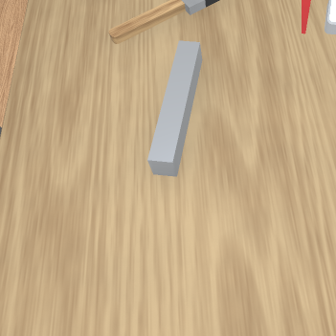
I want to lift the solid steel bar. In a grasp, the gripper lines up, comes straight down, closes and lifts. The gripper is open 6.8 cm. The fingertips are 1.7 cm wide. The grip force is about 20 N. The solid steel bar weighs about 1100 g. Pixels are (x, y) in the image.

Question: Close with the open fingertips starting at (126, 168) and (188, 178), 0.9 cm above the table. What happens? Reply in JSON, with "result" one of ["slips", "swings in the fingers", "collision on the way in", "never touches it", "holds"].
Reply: {"result": "swings in the fingers"}
